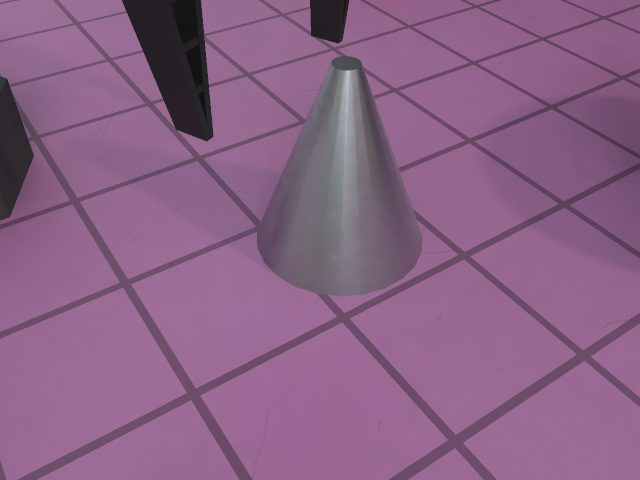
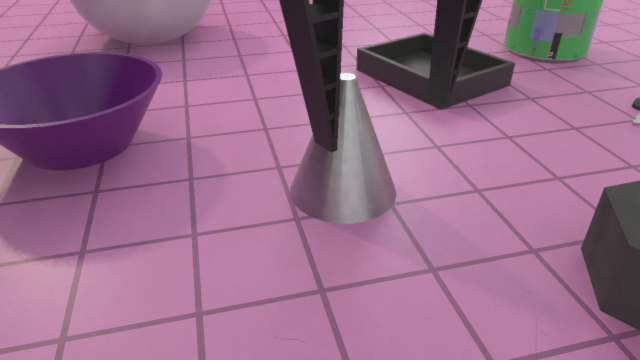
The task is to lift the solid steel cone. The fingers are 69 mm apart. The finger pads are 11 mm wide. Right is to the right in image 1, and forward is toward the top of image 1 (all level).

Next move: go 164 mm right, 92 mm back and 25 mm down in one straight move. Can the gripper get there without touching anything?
No.
